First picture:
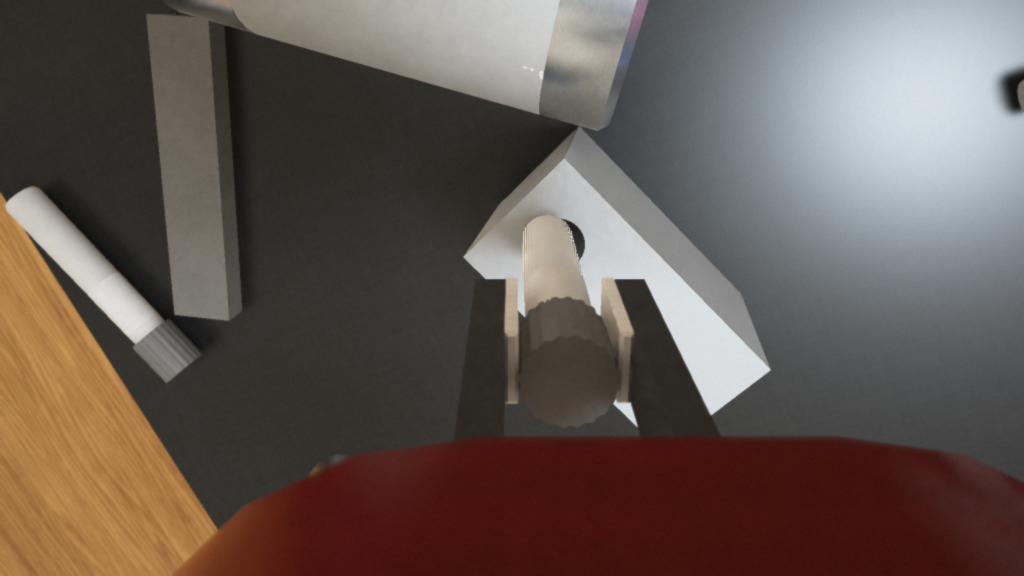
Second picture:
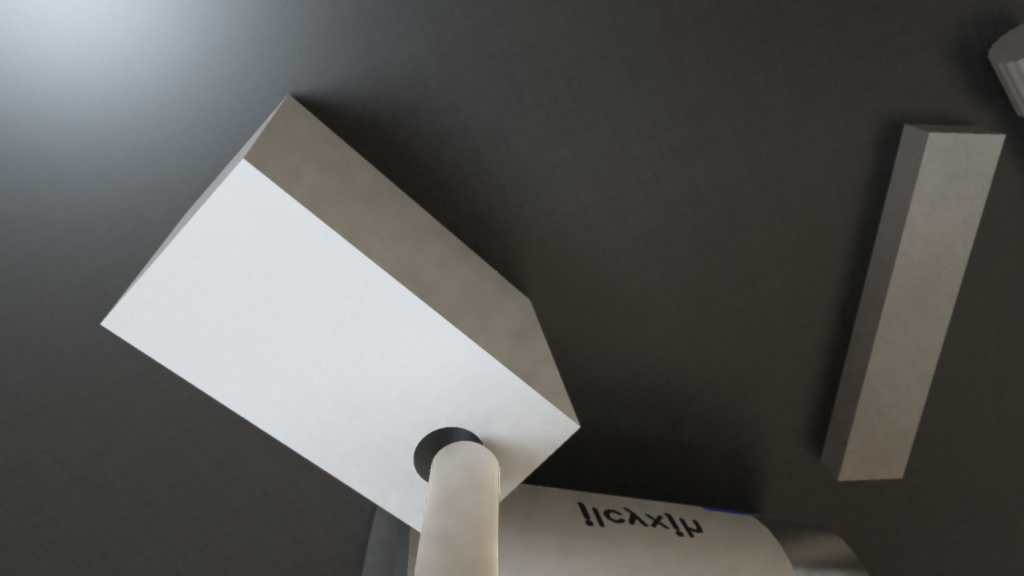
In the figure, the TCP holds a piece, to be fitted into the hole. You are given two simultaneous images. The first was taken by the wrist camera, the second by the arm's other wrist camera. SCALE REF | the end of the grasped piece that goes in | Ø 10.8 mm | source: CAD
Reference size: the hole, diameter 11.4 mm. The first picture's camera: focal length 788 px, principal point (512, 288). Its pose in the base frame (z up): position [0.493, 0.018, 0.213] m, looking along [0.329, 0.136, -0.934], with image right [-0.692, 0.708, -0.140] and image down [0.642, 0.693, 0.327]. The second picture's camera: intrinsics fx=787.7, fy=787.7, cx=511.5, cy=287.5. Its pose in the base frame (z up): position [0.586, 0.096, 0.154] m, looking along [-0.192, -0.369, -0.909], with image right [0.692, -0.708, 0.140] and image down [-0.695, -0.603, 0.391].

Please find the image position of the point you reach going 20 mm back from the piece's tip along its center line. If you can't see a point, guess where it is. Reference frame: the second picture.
(457, 556)
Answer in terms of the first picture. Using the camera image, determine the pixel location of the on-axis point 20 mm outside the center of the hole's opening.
(549, 273)
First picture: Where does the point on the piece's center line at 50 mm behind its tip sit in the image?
(560, 328)
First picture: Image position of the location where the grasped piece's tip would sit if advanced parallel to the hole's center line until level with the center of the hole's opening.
(547, 237)
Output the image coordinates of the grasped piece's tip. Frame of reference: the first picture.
(547, 238)
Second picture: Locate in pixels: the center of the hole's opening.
(449, 457)
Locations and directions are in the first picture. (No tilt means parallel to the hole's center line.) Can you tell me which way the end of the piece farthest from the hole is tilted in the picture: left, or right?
Right
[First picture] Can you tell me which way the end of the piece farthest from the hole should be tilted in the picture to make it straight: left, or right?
Left
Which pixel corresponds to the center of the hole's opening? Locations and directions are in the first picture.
(558, 244)
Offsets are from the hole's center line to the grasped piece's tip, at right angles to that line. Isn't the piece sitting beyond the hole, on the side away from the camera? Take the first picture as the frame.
No
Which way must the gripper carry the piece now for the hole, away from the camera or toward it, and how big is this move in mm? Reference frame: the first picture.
Away from the camera, 1 mm.
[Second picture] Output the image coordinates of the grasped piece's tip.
(465, 467)
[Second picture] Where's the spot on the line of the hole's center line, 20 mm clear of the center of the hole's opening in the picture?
(459, 544)
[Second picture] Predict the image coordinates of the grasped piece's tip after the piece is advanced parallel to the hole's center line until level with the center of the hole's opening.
(465, 463)
